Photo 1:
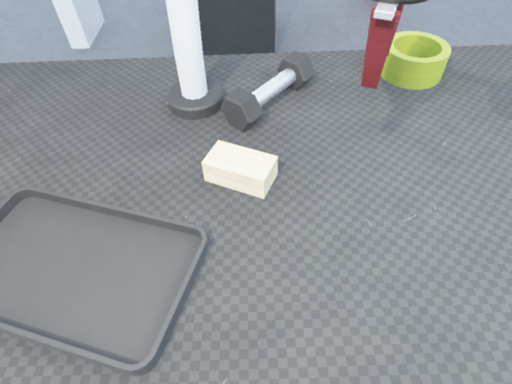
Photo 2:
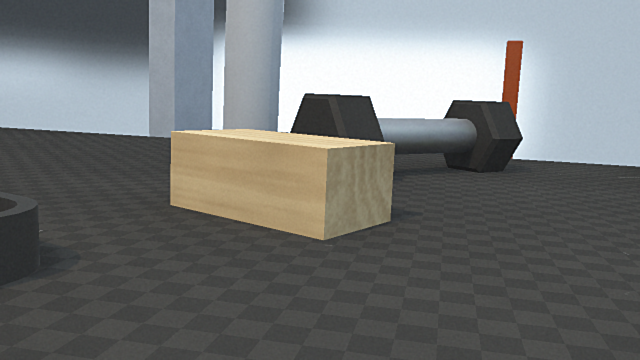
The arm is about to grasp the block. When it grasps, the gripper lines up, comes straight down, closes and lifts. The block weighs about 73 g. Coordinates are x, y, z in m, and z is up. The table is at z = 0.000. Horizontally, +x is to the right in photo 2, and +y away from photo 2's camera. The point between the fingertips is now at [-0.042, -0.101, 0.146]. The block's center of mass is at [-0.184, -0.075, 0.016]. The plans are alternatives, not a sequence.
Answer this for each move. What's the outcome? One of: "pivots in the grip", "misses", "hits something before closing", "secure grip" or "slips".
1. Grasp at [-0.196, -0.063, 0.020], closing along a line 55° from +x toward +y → secure grip
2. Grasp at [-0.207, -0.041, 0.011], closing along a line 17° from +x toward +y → slips
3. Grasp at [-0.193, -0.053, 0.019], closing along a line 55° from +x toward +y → hits something before closing
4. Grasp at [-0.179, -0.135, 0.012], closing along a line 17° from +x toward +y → misses
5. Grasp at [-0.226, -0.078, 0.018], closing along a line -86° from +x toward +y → slips
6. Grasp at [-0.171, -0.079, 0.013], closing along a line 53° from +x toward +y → secure grip
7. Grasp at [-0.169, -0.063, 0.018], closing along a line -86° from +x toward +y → hits something before closing
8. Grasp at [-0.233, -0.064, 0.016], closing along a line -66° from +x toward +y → slips
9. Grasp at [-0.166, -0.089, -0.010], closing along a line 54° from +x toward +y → hits something before closing
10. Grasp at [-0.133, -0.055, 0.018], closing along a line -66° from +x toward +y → misses
